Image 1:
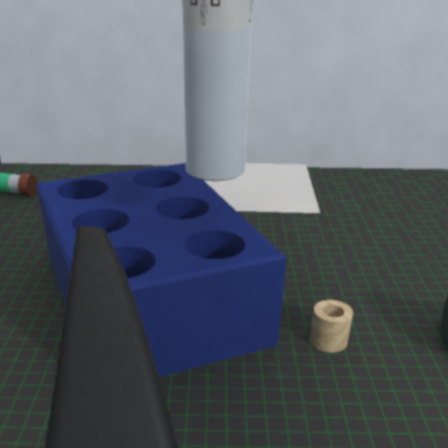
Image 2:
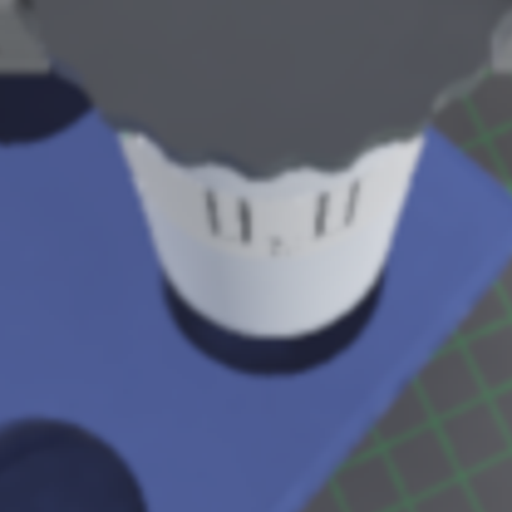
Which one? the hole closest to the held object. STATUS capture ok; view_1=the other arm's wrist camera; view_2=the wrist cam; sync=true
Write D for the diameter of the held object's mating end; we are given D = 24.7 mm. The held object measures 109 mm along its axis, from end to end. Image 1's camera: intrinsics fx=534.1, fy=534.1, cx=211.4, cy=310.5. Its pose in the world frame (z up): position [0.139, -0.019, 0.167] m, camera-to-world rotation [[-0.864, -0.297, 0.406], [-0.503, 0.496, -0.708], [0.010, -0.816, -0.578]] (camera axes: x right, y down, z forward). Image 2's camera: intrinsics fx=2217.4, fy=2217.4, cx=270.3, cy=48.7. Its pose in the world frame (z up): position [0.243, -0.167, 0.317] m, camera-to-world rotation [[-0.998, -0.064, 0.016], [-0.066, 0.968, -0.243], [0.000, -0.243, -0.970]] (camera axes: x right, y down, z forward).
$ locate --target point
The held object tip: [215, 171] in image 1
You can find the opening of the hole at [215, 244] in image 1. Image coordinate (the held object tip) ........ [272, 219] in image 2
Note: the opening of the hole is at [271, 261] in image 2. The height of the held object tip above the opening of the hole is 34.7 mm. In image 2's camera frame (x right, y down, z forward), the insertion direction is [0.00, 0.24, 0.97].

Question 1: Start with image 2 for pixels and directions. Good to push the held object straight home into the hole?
Yes. It's lined up and straight, so guide it straight in.
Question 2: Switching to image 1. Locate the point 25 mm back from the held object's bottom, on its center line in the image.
[216, 109]
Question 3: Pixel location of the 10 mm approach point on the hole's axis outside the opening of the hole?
[215, 224]
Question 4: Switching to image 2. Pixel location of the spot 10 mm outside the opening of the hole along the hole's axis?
[271, 248]
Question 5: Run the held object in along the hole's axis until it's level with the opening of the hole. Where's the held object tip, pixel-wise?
[271, 267]
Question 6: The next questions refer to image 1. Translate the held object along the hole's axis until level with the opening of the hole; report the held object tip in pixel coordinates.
[214, 244]
